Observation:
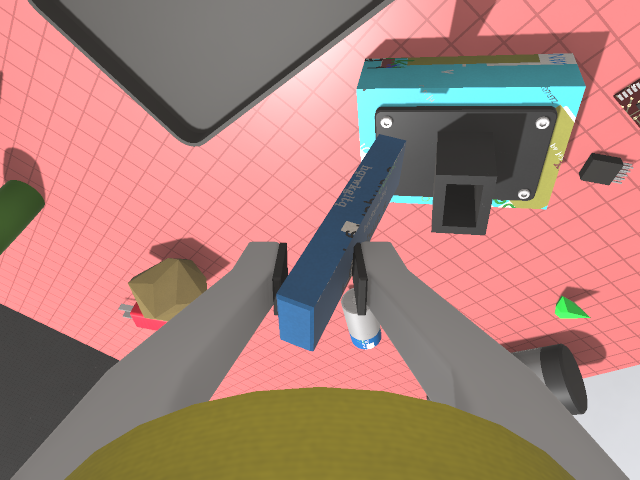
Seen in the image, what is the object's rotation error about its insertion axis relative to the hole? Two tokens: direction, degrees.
clockwise 7
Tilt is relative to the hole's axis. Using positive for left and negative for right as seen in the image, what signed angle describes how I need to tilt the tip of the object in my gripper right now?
12°
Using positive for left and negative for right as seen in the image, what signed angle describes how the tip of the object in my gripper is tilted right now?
-12°
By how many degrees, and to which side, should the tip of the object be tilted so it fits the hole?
12° to the left
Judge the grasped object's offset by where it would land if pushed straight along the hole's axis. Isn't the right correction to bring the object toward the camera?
No
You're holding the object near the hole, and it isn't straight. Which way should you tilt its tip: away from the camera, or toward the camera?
toward
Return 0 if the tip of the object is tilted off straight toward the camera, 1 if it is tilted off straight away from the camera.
1
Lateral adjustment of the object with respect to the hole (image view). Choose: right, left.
Right
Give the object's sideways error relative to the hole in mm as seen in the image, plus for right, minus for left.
-29.4 mm
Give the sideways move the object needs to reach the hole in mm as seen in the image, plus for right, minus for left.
+29.4 mm
